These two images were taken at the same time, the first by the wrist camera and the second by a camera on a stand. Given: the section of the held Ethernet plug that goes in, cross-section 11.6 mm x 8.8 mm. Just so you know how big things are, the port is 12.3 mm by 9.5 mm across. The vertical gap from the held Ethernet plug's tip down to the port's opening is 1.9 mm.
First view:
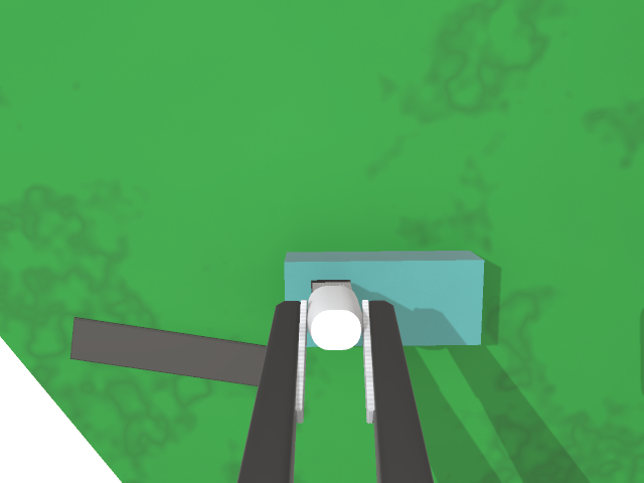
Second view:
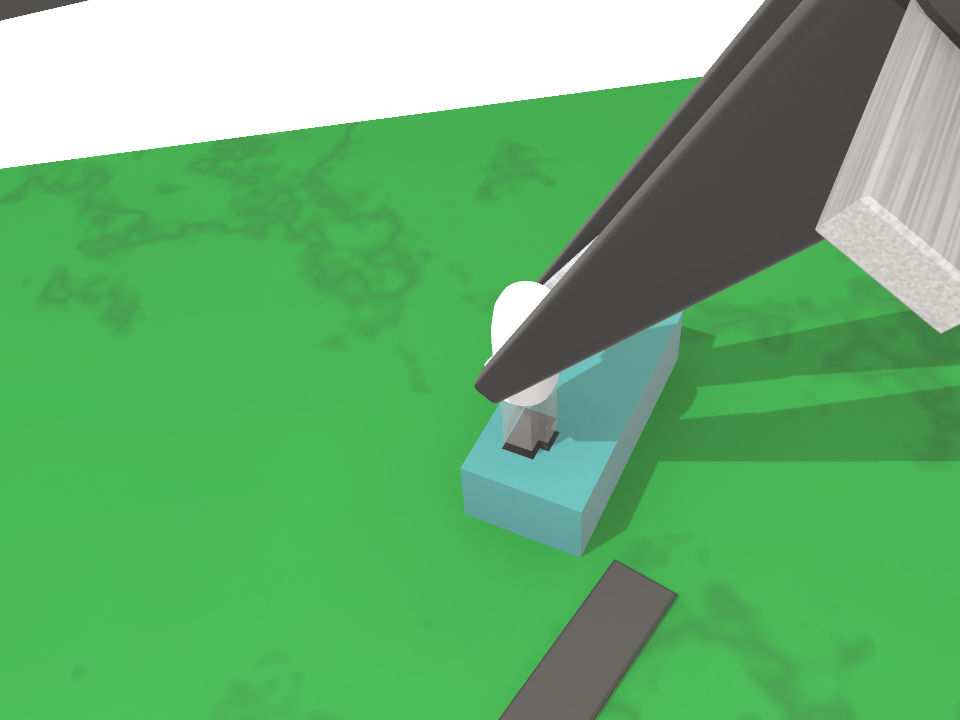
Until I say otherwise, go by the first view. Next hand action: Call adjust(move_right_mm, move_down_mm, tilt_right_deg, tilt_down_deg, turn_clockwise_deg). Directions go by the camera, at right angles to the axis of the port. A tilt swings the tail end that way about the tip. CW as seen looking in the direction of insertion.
adjust(-0.1, 0.1, 0, 0, 0)
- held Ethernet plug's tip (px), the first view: (331, 292)
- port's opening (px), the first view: (330, 291)
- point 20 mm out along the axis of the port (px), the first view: (333, 309)
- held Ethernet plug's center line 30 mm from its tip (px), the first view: (334, 321)
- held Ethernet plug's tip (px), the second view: (529, 427)
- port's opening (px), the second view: (529, 433)
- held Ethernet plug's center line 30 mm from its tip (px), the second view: (524, 330)
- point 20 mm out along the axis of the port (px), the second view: (527, 371)
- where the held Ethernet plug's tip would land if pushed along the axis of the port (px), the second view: (529, 432)
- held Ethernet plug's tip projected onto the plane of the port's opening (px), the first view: (331, 291)
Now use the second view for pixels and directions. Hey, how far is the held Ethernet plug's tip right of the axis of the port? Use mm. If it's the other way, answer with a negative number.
0
